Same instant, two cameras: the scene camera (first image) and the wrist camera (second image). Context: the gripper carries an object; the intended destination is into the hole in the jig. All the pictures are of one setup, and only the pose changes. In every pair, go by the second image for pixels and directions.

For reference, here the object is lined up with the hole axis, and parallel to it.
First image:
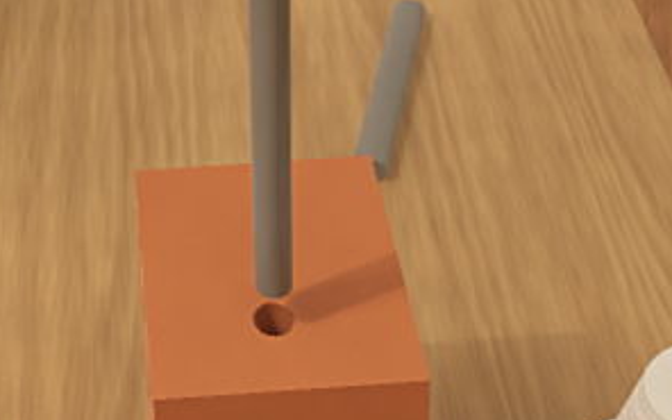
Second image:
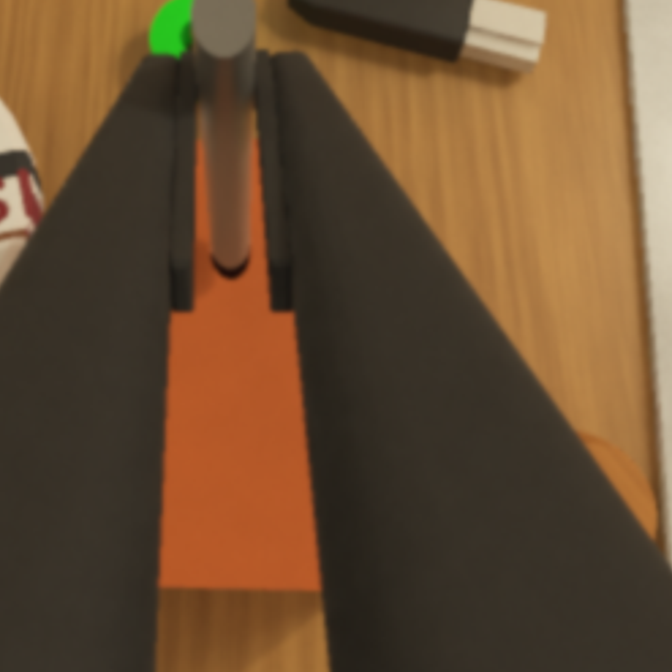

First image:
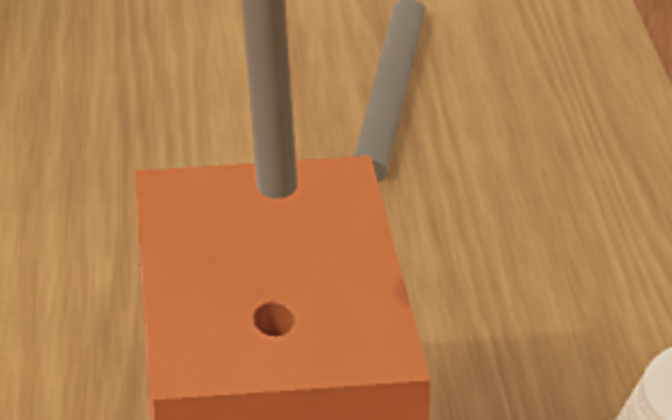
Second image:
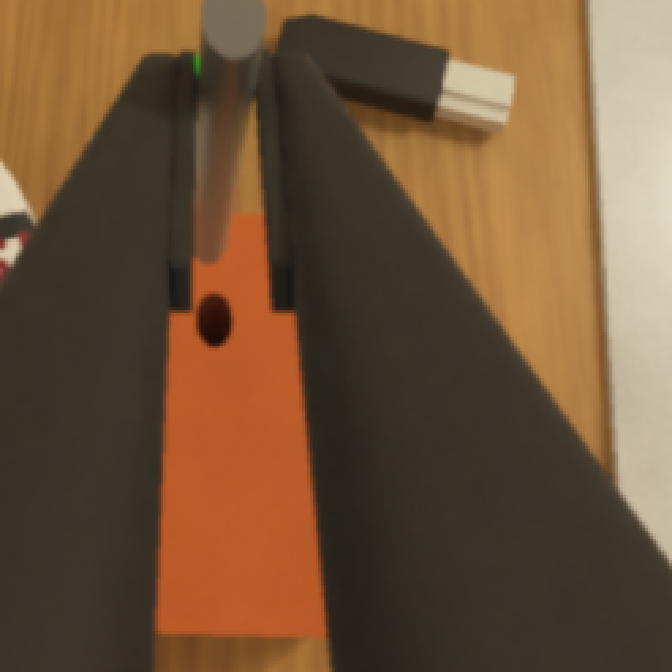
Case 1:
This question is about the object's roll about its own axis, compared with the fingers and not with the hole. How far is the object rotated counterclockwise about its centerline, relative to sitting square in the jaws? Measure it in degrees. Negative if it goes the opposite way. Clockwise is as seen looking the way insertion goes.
0
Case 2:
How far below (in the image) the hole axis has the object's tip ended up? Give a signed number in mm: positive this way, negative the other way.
-6.5
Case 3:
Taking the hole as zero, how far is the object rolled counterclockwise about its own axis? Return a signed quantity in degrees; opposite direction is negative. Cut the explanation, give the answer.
0
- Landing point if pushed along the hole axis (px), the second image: [212, 279]

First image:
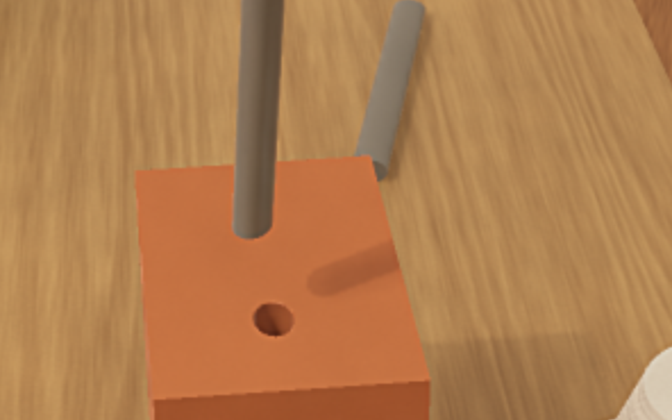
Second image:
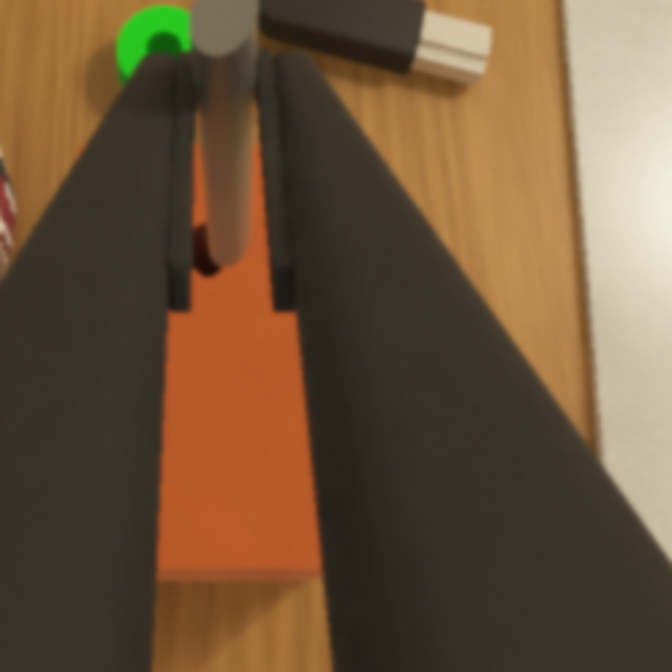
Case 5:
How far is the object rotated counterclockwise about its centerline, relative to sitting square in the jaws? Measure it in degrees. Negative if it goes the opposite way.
-20
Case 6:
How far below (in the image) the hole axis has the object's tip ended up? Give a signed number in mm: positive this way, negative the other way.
2.6
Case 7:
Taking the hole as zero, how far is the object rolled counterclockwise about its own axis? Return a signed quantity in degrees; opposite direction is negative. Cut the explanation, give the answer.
-22
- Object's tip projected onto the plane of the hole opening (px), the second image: [224, 266]

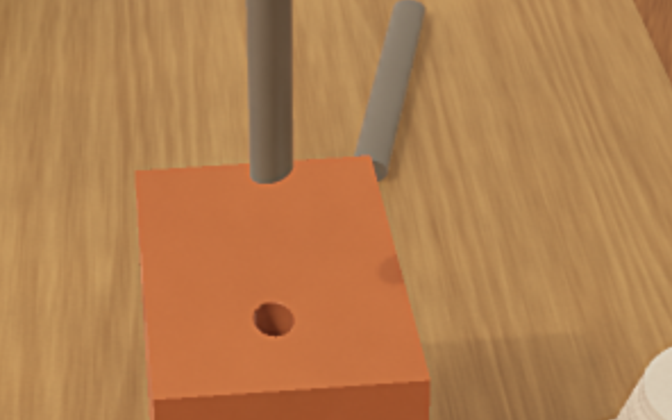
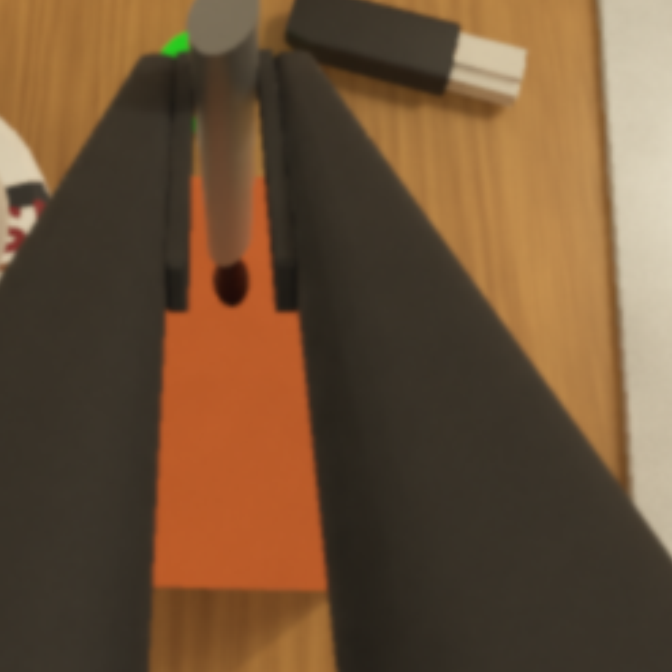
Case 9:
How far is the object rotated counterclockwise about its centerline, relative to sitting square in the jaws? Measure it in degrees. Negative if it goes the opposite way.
-30
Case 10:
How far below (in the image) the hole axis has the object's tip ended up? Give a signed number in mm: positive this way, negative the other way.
0.0
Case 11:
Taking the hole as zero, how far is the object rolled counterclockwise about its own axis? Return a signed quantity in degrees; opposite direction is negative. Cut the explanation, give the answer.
-30
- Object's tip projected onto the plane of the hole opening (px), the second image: [230, 280]
